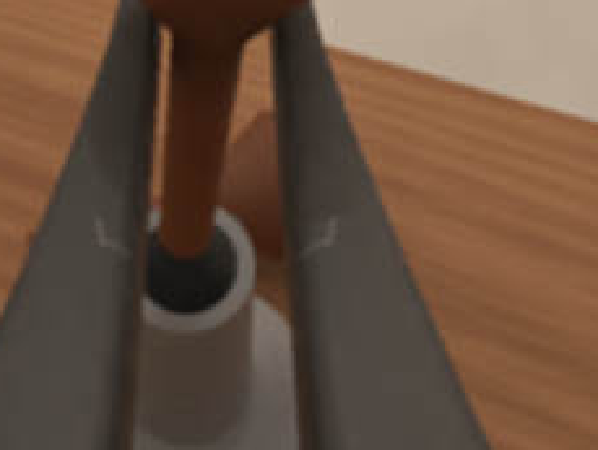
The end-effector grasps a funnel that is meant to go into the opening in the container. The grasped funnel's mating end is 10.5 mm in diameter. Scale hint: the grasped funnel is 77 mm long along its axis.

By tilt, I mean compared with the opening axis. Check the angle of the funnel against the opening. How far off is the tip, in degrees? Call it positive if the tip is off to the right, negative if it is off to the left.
-5°
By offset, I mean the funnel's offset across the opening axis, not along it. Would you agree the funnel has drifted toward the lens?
Yes
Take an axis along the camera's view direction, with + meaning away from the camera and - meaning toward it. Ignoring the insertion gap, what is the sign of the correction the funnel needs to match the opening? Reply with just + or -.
+
